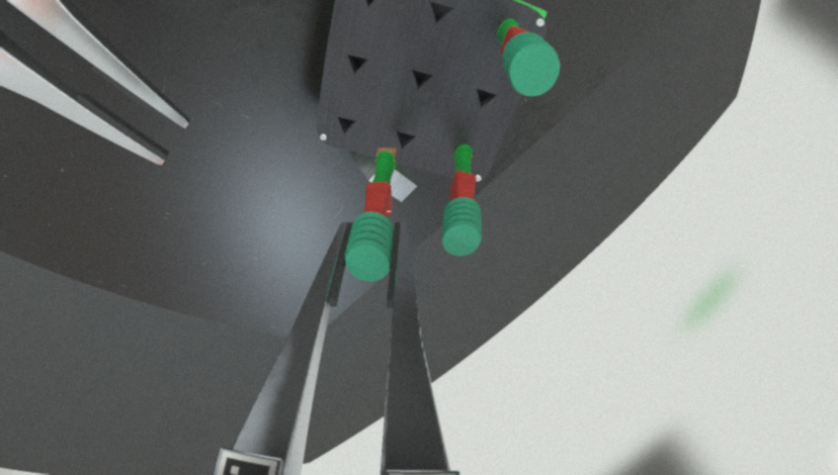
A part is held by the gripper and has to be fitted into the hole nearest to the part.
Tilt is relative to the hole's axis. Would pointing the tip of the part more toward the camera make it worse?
No
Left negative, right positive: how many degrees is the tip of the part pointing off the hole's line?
-4°
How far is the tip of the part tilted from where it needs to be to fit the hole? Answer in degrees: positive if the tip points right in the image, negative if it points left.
-4°
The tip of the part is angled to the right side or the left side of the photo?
It is angled to the left side.
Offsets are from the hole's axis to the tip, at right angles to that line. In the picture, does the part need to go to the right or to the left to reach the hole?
It needs to go to the right.
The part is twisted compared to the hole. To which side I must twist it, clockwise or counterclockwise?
Clockwise
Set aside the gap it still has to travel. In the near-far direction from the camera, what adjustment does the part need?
Move it nearer the camera.
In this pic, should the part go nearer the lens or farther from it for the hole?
Nearer
